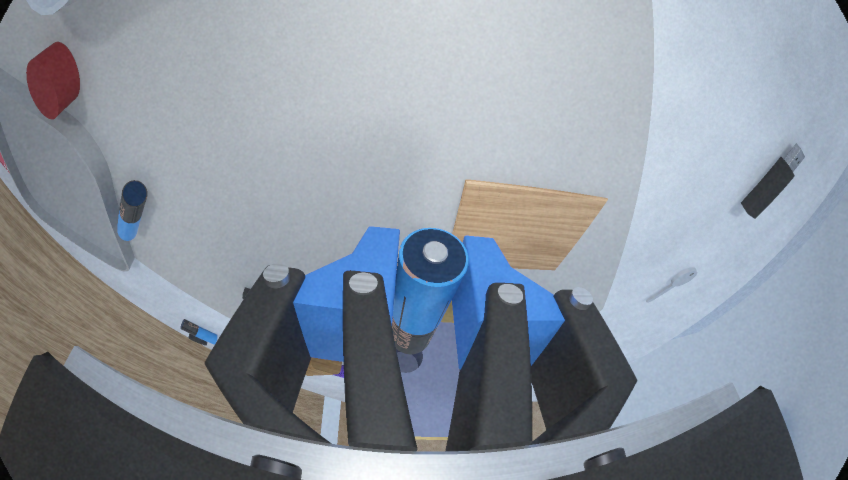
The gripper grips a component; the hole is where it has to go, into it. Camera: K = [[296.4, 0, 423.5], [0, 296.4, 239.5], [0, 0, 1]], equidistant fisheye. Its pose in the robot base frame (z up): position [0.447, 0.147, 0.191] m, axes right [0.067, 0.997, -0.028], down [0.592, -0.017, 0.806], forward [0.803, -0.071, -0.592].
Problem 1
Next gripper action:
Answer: It's lined up and straight, so slide it straight in.
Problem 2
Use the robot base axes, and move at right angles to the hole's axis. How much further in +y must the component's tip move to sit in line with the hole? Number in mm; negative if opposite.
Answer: 0.3
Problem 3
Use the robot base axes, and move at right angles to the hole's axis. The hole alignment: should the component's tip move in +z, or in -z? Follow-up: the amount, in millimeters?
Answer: +z, 0.3 mm
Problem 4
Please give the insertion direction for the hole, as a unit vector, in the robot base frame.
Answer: [0.98, -0.18, 0.00]
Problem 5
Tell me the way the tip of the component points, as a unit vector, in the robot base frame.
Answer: [0.98, -0.20, 0.02]
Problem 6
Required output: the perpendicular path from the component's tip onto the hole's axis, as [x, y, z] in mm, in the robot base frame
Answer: [0.1, 0.3, 0.3]
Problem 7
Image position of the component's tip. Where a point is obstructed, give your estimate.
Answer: (410, 334)
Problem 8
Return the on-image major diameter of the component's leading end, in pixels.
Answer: 41 px
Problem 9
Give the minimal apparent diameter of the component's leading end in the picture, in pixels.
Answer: 38 px
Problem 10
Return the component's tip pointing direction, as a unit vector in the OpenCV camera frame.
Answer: [-0.14, 0.60, 0.79]
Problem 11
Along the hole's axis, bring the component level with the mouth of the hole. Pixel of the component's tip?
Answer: (404, 355)
